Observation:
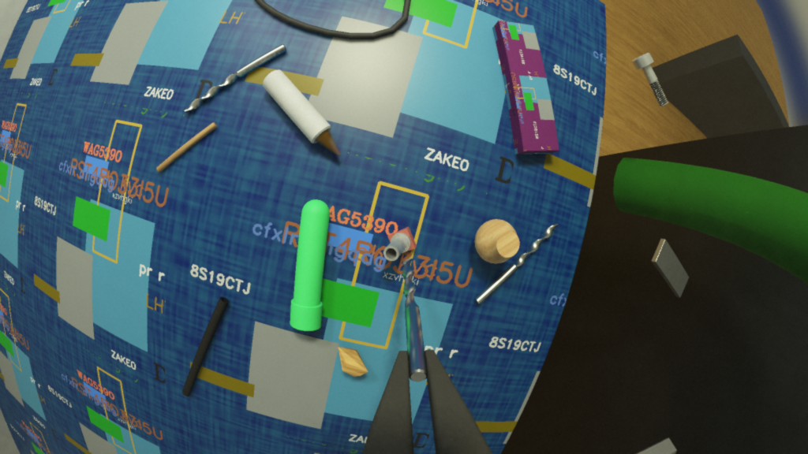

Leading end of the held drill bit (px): [407, 261]
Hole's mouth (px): [391, 253]
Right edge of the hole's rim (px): [396, 253]
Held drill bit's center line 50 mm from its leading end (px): [412, 316]
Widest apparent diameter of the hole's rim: 11 px
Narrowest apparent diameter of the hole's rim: 10 px
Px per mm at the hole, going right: 1.7
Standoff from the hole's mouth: 4.2 mm
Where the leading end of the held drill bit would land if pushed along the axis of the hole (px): [409, 258]
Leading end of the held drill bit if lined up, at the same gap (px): [389, 255]
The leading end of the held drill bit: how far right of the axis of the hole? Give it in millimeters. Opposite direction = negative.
10.4
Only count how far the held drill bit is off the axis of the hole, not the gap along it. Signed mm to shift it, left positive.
10.4 mm
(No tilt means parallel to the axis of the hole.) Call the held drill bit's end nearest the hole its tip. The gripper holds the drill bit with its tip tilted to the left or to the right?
The tip is tilted to the left.
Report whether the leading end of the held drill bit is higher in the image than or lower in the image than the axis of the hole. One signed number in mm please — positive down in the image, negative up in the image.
2.4
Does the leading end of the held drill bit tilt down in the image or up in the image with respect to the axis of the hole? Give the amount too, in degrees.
Up, 8°
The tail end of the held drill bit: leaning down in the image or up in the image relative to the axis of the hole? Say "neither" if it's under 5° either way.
Down
